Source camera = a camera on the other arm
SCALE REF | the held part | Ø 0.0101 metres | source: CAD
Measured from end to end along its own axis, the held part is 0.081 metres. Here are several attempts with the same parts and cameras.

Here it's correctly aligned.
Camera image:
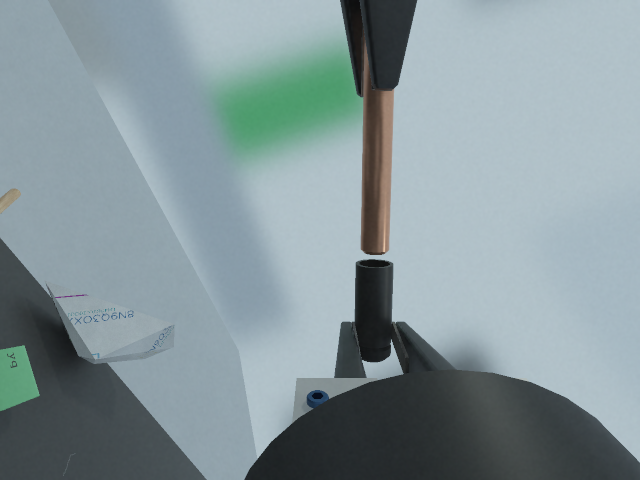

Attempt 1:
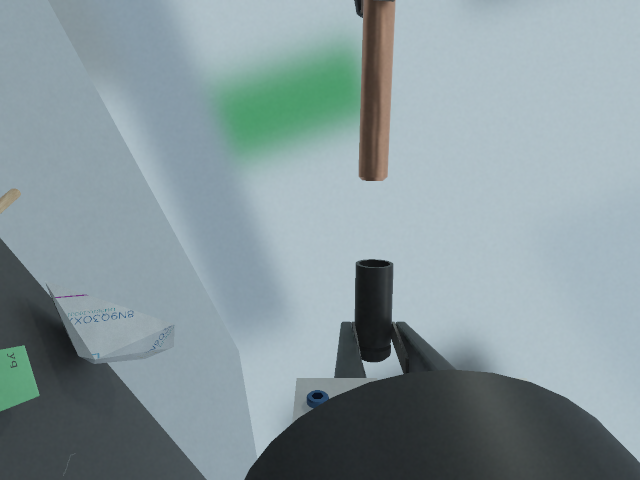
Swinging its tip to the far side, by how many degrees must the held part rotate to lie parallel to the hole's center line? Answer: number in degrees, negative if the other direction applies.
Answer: -3
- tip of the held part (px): [372, 180]
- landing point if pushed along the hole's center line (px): [370, 262]
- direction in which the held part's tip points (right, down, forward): [-0.01, 0.97, 0.23]

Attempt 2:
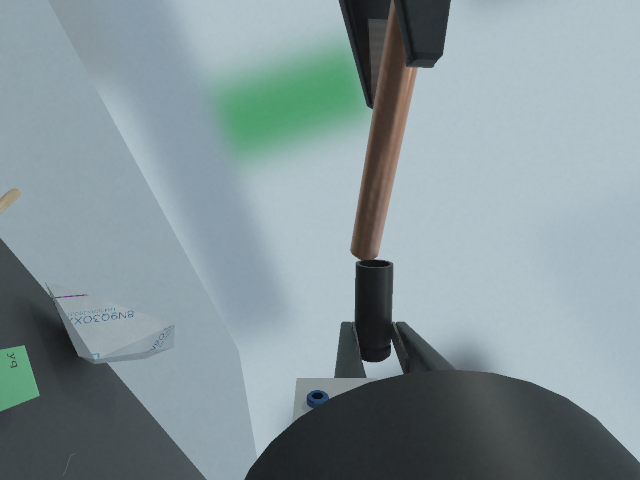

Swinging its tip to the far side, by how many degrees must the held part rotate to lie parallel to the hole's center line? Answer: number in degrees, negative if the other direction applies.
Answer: -22
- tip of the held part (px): [363, 254]
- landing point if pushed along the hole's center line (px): [363, 263]
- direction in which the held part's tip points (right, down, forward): [-0.09, 0.83, 0.54]

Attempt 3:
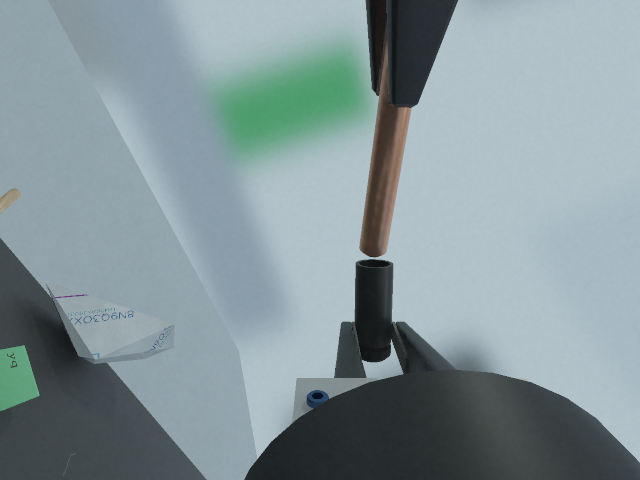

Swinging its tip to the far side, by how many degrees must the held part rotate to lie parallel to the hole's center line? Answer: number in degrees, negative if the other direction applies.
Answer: -20
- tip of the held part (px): [372, 251]
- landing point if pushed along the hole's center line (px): [372, 260]
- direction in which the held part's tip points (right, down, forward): [-0.06, 0.85, 0.52]

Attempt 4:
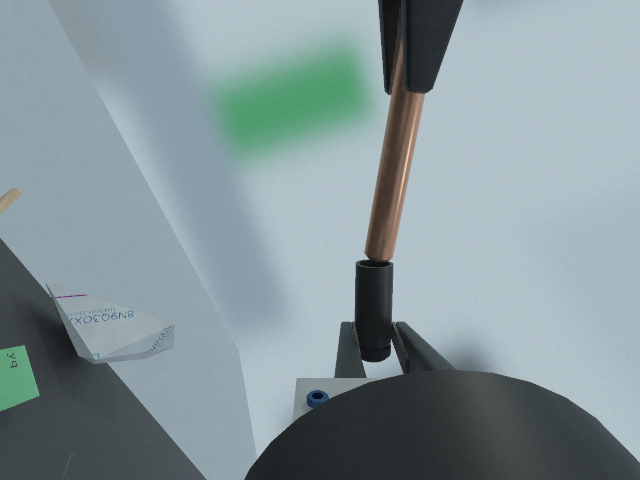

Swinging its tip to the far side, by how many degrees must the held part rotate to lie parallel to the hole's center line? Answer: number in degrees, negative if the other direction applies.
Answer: -7
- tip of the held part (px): [377, 257]
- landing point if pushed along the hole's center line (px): [377, 265]
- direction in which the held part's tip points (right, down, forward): [-0.13, 0.94, 0.31]

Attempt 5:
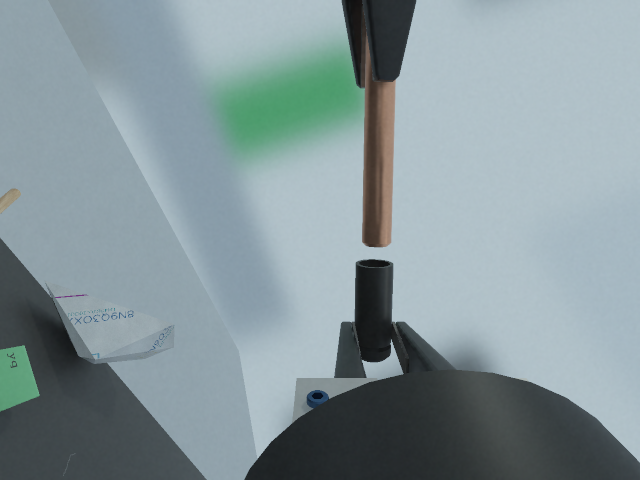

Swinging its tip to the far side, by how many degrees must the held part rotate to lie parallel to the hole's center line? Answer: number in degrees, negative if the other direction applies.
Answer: 4
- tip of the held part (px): [376, 245]
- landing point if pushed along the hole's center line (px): [375, 265]
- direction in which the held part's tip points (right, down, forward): [-0.01, 0.99, 0.12]

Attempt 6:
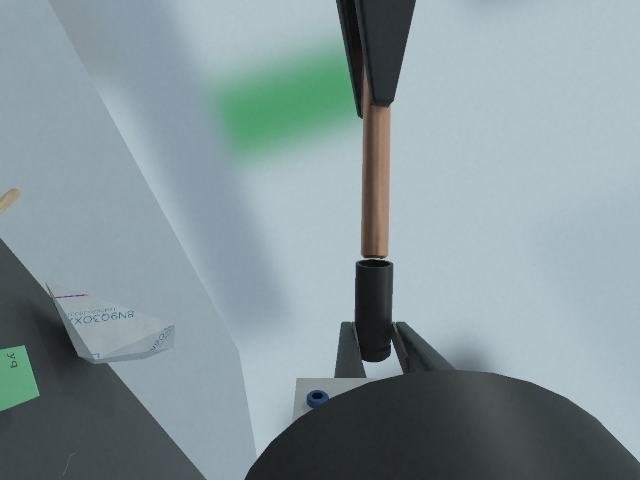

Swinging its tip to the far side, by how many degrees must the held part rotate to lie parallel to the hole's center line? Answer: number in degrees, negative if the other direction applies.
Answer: 12
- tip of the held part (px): [374, 258]
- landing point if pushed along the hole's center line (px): [374, 260]
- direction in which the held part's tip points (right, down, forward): [-0.02, 1.00, -0.02]
